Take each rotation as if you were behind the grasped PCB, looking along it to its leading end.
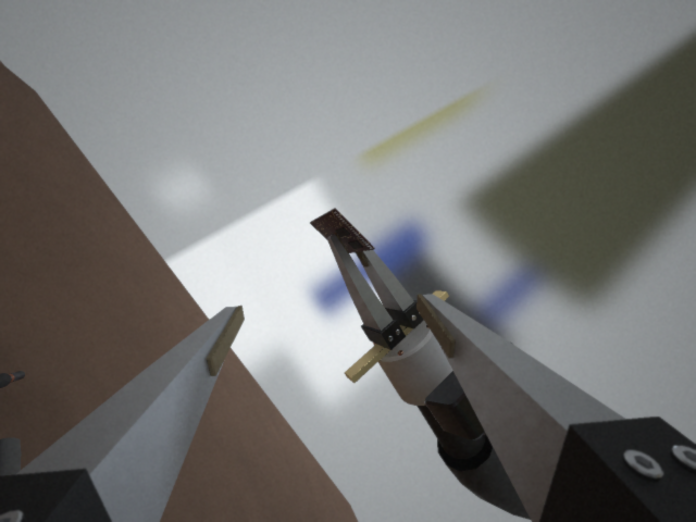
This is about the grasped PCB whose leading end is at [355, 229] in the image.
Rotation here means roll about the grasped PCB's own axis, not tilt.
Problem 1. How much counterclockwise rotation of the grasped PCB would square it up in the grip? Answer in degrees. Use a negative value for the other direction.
16
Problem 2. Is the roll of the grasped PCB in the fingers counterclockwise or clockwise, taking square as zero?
clockwise
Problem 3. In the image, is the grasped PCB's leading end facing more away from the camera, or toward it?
toward
